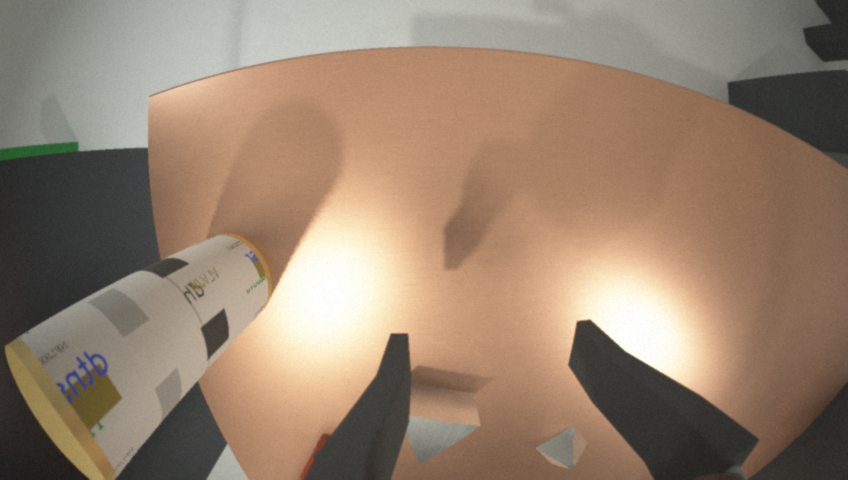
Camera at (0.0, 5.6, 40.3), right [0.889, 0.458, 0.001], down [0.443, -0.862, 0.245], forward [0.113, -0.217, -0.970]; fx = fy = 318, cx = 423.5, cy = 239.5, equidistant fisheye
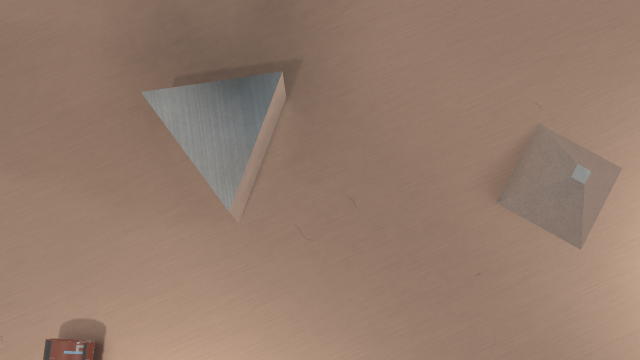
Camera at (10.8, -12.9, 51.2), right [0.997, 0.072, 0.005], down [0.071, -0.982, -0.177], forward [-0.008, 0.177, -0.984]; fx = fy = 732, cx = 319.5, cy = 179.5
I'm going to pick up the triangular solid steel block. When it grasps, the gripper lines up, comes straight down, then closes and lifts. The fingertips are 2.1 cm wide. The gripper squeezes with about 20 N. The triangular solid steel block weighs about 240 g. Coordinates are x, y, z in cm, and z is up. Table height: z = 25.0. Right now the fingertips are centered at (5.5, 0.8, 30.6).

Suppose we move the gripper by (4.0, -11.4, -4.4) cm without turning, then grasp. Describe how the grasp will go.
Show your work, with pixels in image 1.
Open fingertips: (392, 455) and (483, 451)
Their height above the table: 1.1 cm
Way in: clear.
Between the pads: nothing. They close 0.3 cm to the side of it.
Answer: The fingers miss it, and close on air.
